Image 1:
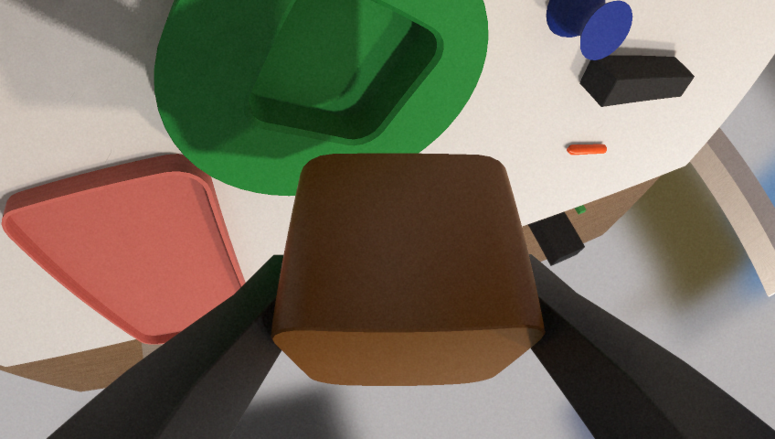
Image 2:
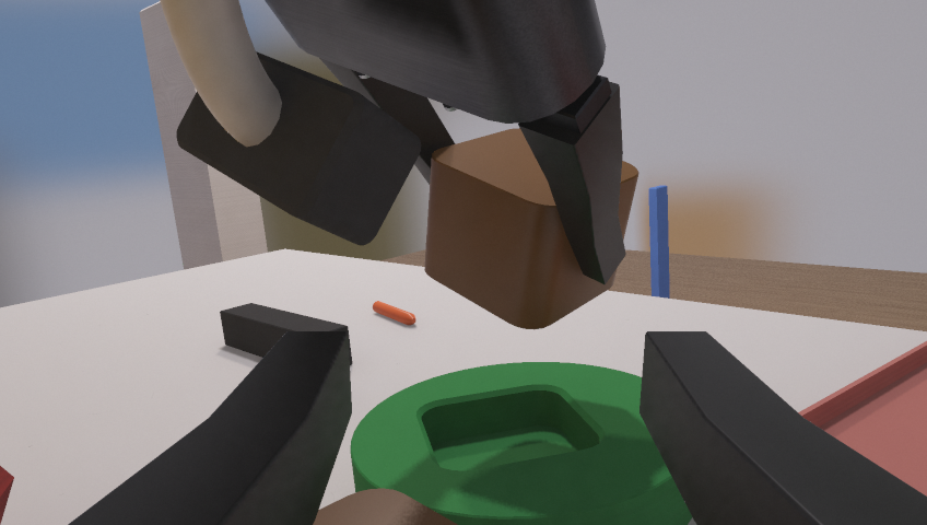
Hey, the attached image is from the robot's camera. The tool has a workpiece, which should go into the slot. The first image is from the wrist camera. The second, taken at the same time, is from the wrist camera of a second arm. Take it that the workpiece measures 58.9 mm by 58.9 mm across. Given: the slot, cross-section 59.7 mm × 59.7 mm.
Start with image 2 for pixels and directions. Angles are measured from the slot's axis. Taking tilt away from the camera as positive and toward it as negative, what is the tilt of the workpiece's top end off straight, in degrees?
-18°
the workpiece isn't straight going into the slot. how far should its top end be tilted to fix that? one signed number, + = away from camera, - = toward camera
+18°
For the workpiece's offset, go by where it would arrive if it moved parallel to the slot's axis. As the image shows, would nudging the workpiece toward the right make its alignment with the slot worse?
Yes
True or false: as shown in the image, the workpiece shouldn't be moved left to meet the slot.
False
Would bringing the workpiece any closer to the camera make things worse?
No
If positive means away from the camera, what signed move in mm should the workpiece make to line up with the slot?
-16 mm
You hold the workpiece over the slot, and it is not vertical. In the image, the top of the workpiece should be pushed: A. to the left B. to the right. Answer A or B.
A
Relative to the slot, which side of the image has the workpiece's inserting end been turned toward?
Left
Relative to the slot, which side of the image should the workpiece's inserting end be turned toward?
Right
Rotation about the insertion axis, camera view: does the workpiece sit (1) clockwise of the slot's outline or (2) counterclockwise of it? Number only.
2
